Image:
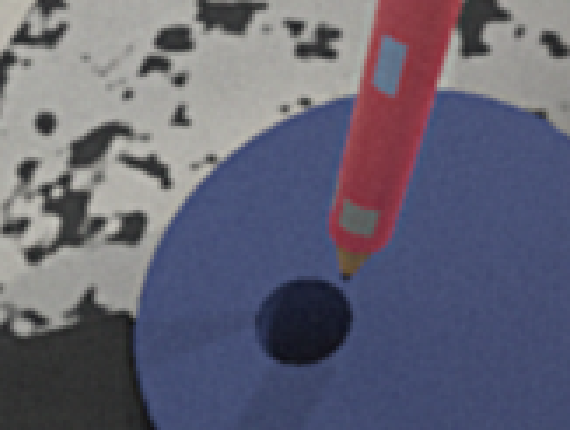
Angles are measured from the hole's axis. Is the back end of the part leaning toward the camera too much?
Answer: Yes

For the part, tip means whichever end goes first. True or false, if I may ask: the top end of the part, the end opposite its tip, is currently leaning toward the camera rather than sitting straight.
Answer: True

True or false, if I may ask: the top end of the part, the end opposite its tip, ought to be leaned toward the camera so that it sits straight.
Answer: False

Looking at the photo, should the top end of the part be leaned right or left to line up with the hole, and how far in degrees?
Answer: Left, 16°

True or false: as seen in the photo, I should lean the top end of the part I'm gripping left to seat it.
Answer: True

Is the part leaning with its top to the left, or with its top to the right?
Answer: Top to the right

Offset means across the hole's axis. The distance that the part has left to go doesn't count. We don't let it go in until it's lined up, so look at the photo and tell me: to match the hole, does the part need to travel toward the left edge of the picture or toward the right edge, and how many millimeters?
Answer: Toward the left edge, 7.4 mm
